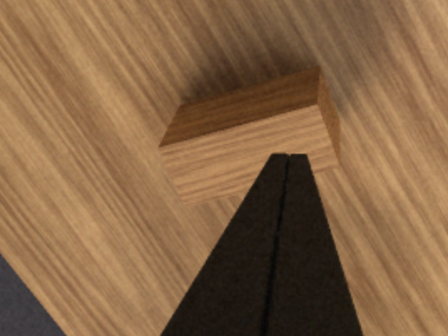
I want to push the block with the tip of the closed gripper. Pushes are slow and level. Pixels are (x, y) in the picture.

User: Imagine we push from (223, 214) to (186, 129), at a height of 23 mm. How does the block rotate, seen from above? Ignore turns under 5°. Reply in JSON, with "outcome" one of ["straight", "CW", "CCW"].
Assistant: {"outcome": "CW"}
